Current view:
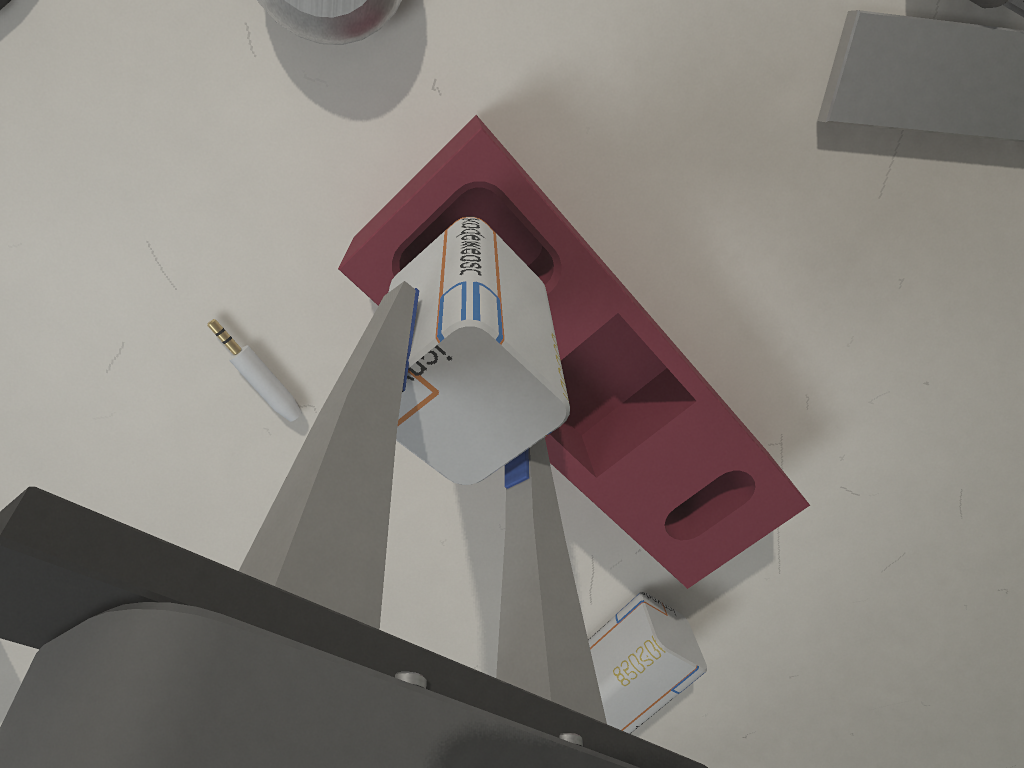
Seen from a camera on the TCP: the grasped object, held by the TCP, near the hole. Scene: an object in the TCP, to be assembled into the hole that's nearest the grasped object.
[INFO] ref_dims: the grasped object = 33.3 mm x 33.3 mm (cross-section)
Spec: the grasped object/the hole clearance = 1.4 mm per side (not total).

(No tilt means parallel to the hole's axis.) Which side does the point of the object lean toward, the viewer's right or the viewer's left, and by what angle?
The viewer's right, 3°
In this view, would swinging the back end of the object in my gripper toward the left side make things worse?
Yes
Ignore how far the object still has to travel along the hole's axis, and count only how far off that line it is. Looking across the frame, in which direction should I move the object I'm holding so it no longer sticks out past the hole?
To the right.
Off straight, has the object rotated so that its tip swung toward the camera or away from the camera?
Toward the camera
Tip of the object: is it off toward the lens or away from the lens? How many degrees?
Toward the lens, 8°
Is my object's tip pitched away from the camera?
No.
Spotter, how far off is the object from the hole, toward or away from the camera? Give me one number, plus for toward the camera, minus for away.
-1.5 mm
